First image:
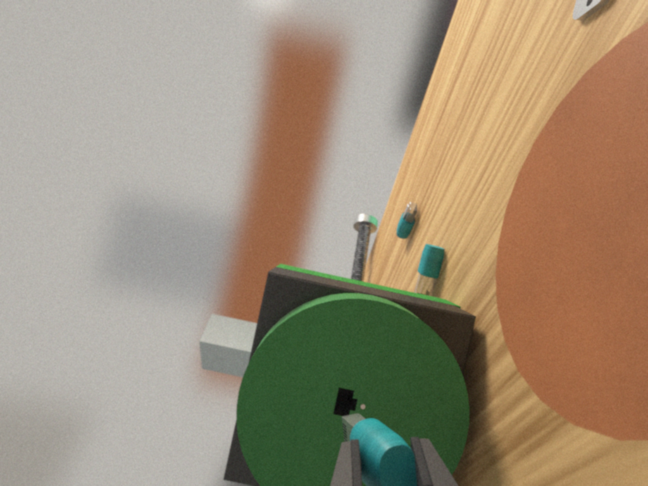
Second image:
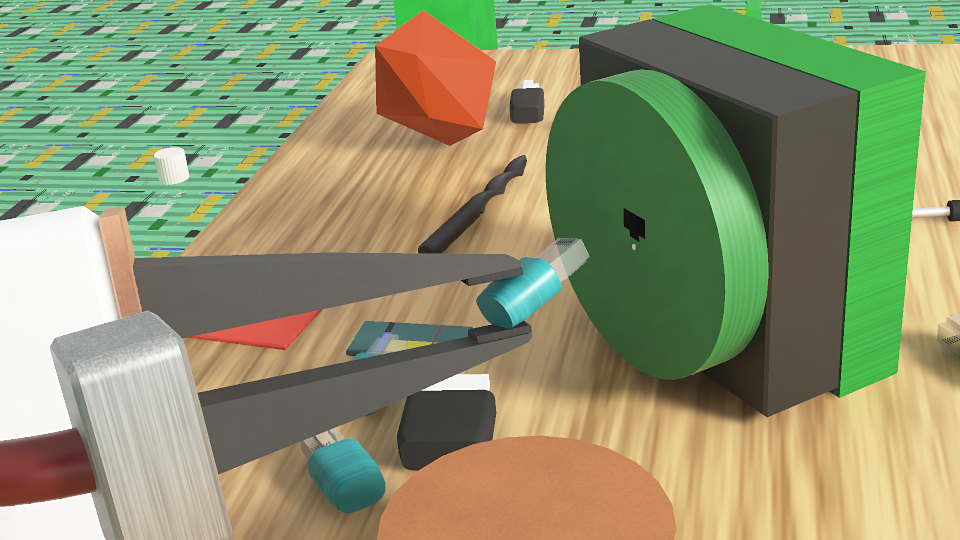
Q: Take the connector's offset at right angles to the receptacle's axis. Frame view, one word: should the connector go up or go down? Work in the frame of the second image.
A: up
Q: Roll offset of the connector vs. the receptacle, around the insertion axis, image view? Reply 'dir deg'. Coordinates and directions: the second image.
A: ccw 17
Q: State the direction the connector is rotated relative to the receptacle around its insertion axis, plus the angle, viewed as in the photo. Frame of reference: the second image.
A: counterclockwise, 17°
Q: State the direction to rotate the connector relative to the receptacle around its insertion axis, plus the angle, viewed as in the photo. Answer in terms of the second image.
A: clockwise, 17°
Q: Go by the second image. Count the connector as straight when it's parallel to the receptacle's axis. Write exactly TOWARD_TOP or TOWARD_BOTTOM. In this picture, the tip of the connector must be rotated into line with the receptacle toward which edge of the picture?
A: TOWARD_BOTTOM
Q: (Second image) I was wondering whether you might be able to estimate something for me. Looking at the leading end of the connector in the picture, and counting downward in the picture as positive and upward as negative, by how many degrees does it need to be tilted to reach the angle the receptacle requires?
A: +19°
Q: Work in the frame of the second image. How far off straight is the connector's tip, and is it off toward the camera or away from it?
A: 3°, away from the camera
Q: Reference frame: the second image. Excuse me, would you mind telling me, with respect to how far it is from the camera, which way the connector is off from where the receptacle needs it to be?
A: Too far from the camera
